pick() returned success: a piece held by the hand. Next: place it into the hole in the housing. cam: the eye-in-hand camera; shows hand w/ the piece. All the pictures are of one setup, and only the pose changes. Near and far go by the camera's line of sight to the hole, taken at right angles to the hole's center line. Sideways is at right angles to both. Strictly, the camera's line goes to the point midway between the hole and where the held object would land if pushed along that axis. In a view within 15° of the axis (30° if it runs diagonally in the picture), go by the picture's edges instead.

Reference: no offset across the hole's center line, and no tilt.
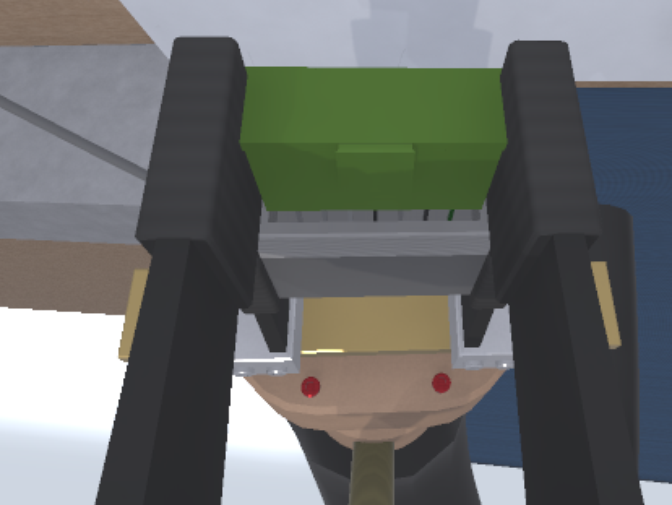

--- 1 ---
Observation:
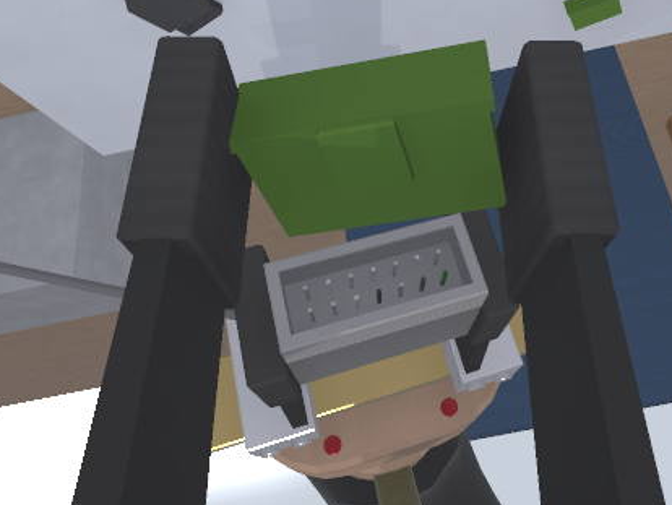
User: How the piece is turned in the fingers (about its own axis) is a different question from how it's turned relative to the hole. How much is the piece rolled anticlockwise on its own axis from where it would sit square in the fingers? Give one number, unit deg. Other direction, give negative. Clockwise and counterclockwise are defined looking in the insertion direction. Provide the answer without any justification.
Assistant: -2

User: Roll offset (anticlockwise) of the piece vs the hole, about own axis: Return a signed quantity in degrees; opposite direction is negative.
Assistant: -15

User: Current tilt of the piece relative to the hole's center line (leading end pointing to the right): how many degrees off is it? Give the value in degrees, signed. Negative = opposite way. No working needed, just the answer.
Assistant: 15

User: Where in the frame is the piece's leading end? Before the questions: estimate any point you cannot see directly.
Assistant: (396, 193)

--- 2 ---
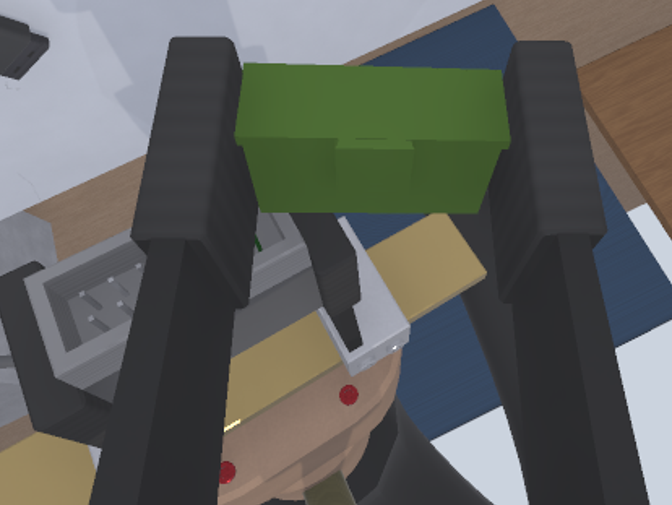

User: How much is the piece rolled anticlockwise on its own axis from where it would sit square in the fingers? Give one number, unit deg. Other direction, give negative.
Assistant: 0

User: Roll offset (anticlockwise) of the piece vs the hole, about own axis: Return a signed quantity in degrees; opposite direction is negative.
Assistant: -30

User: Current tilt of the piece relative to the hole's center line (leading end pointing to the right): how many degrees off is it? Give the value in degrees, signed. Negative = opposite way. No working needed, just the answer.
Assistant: -3

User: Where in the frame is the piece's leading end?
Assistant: (371, 182)

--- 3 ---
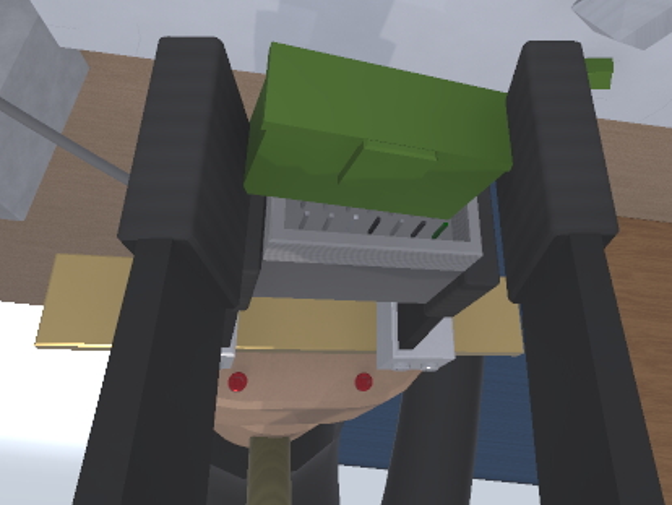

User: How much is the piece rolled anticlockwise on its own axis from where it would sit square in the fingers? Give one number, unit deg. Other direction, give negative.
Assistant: 0

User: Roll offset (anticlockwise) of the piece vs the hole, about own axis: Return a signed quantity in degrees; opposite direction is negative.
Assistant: -1

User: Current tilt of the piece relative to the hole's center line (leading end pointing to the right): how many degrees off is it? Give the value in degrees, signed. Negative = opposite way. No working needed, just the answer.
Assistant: -4

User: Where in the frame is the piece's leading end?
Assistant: (350, 175)

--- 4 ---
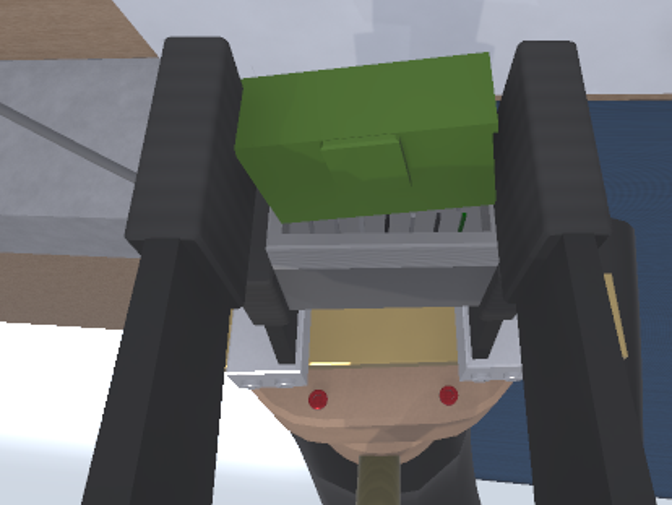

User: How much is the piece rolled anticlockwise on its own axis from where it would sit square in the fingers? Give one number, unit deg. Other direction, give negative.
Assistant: 0

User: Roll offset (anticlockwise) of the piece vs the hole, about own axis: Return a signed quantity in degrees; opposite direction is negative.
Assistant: 0

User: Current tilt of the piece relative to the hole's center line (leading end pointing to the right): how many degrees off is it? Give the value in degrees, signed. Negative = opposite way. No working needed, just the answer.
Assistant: 10

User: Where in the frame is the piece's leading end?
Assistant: (387, 183)

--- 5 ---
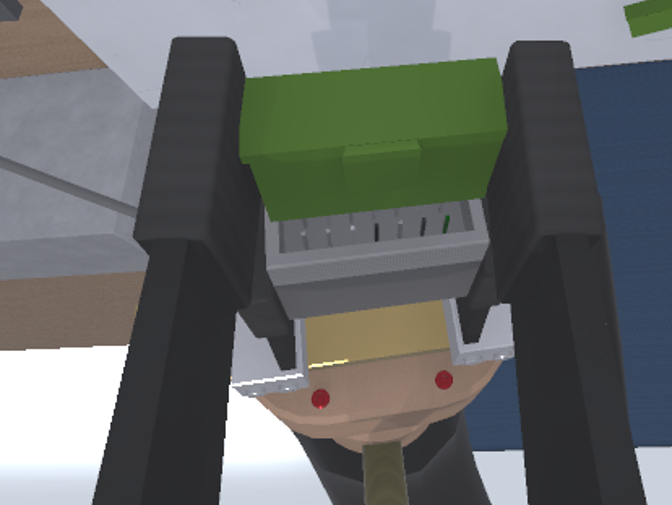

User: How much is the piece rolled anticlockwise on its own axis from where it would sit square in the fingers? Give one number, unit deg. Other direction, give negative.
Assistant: 6

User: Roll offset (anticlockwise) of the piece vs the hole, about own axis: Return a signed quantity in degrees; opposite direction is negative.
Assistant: 0

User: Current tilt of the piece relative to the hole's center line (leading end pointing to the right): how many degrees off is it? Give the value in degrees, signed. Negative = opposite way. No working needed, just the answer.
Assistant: 0

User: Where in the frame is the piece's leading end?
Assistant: (375, 178)

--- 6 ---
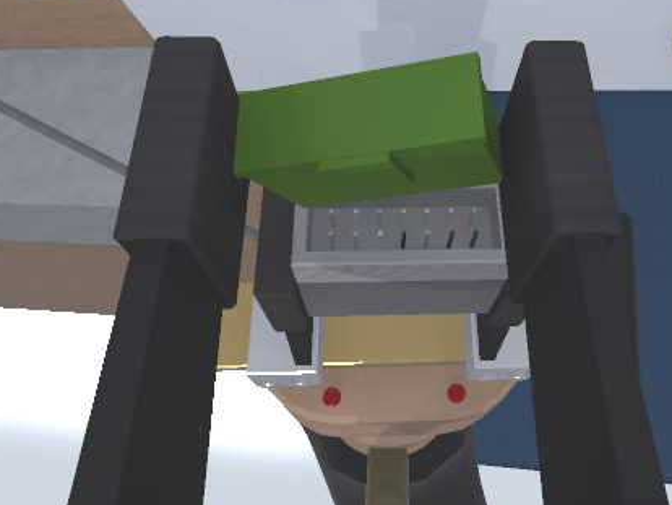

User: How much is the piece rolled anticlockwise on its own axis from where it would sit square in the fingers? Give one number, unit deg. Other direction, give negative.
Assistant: 2

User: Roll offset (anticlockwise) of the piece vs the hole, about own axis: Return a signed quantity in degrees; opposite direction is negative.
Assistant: 0

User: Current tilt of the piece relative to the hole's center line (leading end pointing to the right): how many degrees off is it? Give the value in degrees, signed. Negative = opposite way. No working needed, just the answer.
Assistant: 18

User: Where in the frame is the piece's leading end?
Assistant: (400, 163)

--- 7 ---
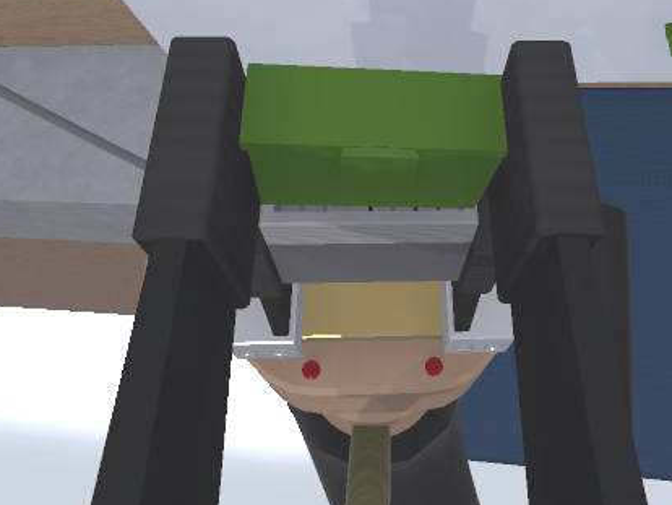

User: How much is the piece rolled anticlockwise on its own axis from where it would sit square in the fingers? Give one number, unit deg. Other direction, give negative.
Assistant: 0

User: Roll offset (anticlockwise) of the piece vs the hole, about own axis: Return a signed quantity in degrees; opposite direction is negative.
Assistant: 0

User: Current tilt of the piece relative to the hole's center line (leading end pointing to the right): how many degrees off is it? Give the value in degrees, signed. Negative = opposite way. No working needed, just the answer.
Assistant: -4

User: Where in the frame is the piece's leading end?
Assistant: (370, 174)
